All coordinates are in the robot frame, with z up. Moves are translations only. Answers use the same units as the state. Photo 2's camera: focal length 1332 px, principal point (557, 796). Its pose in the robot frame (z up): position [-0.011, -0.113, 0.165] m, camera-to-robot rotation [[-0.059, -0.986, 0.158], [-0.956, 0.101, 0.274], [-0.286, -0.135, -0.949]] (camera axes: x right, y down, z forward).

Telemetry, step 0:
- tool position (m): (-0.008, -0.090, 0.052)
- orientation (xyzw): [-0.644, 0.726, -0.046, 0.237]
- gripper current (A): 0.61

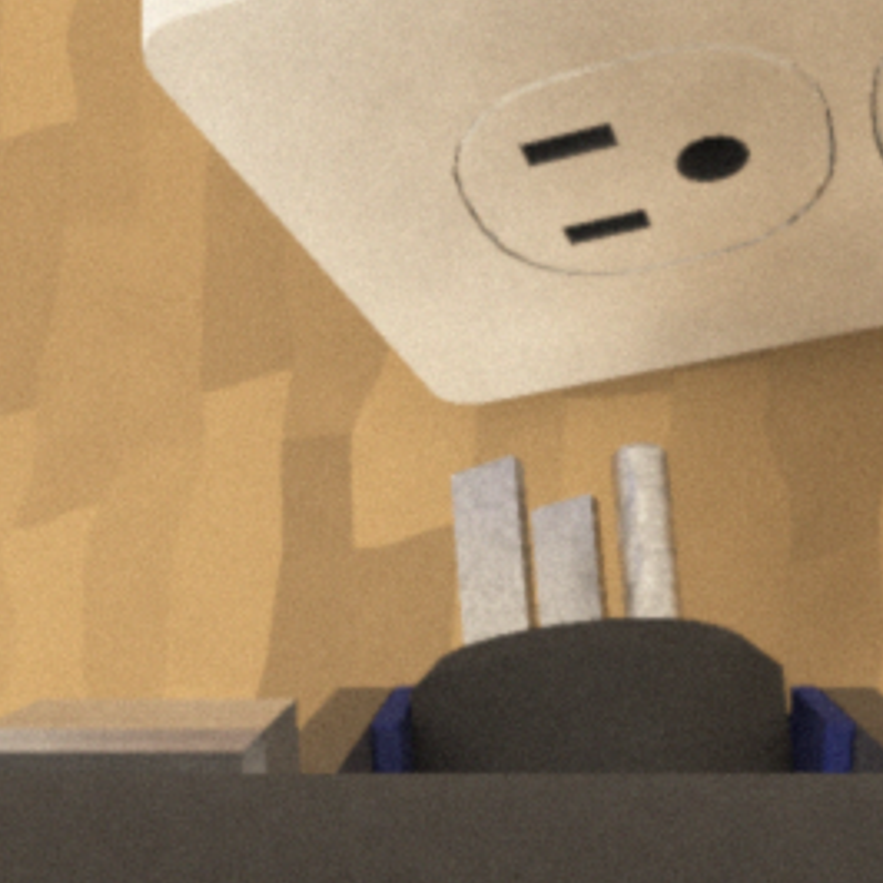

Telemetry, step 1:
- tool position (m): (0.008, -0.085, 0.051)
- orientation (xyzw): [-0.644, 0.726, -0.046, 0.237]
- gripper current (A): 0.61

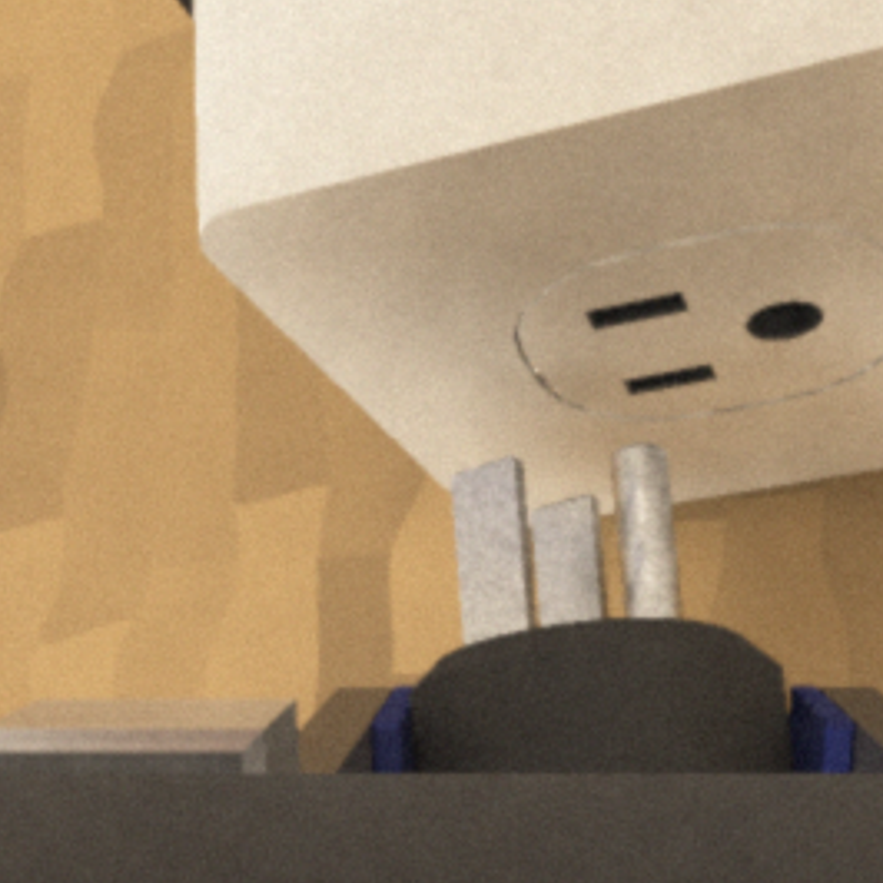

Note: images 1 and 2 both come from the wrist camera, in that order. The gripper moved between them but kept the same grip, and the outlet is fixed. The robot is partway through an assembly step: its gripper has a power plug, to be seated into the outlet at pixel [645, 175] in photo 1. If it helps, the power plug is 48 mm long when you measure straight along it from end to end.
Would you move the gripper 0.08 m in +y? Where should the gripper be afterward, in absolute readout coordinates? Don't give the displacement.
(0.008, -0.005, 0.051)
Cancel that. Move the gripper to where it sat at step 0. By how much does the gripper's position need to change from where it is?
(-0.016, -0.005, 0.001)
